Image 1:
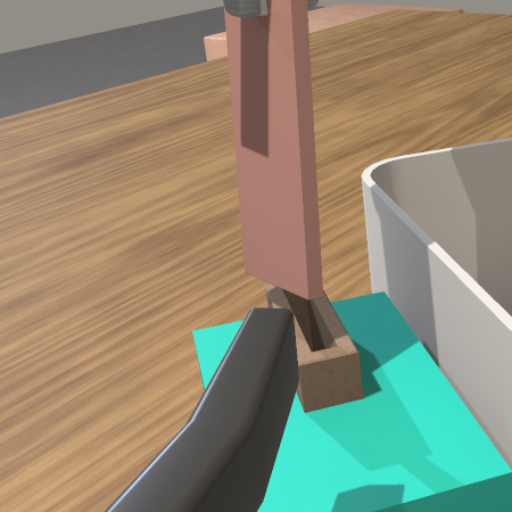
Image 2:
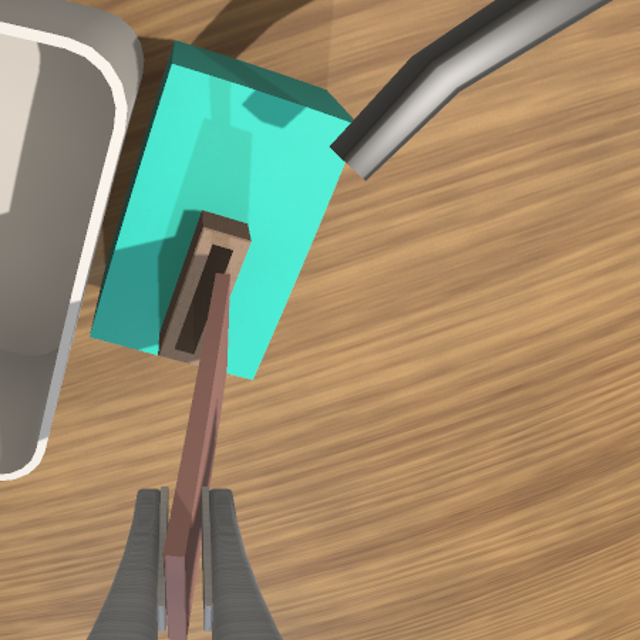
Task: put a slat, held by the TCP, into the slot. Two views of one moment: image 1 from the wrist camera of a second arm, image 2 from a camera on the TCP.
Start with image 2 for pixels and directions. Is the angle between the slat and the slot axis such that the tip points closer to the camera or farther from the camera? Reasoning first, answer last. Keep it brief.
If it were straight, the slat would be seen about 30° from end-on
It's seen about 38° from end-on
Its tail end leans 38 - 30 = 8° farther from the camera, so its tip points closer to the camera
So: Closer

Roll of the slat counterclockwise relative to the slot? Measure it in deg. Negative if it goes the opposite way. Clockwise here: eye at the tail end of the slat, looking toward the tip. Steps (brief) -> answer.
Across its tip, its midline runs from (215, 323) to (228, 324)
Matched to the slot, that would run from (215, 321) to (228, 325)
So it's rolled about 17° counterclockwise
So: 17

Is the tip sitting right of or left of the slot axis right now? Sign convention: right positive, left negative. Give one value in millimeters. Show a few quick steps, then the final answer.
Tip at (221, 323), slot at (202, 301)
Gap along the axis ≈ 8.7 mm
Pushed straight in, it lands at (220, 306)
Its miss has a component of 17.1 px right
Scale that way ≈ 3.91 px/mm
Offset = 17.1 / 3.91 = 4.4 mm
So: 4.4

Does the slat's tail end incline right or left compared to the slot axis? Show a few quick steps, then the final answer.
Tip at (221, 323)
50 mm back along its center line: (196, 480)
If it were straight, that would be at (233, 457)
The difference has a component of 38.8 px left
At about 5.26 px/mm, that's 38.8 / 5.26 = 7.4 mm
Its tail end leans asin(7.4 / 50) = 9° that way, so its tip points right
So: Left

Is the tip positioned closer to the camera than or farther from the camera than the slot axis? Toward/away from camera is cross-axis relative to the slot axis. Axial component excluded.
Farther
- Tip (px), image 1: (281, 284)
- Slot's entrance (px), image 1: (307, 315)
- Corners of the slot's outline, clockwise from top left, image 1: (281, 288), (304, 284), (337, 346), (311, 352)
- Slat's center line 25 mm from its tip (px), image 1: (274, 168)
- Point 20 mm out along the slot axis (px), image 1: (297, 232)
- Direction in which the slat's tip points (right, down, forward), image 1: [0.02, 0.97, 0.25]
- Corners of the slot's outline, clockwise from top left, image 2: (212, 244), (233, 250), (194, 354), (174, 349)
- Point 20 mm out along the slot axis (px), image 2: (204, 342)
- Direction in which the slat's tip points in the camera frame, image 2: [0.14, -0.58, 0.80]
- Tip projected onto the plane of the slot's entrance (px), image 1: (286, 319)

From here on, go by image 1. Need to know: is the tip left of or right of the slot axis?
Left
